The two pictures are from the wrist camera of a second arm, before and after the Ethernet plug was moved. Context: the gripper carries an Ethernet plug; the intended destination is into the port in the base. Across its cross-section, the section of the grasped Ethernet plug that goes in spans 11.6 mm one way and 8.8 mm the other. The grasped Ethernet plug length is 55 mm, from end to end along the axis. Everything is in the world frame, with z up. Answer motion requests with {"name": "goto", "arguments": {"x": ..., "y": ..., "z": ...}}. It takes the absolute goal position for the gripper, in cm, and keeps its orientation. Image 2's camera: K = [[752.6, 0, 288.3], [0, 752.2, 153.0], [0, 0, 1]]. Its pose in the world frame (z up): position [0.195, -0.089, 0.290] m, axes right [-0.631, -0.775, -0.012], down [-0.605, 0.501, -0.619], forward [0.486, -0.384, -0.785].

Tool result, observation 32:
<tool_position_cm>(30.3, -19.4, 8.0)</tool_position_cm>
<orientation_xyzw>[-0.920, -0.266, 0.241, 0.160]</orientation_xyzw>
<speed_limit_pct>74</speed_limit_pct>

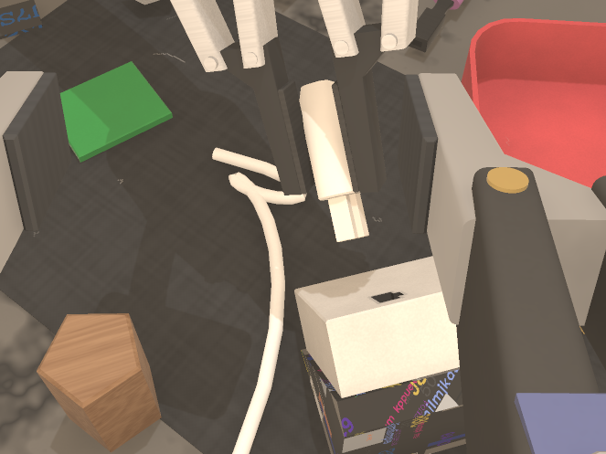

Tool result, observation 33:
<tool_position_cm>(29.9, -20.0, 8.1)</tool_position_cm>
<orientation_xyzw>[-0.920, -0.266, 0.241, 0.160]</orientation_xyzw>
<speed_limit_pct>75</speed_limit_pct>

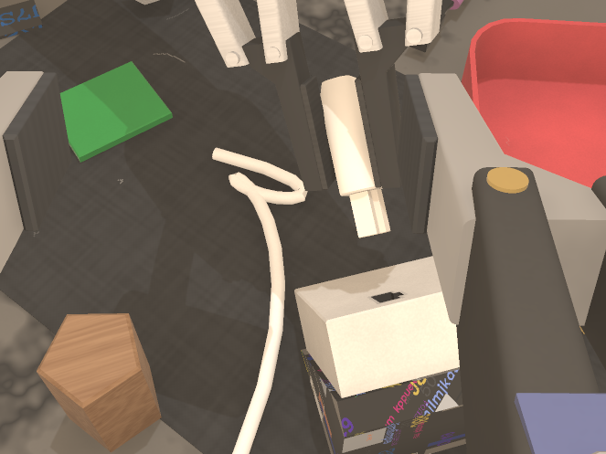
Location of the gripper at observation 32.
(30.3, -19.4, 8.0)
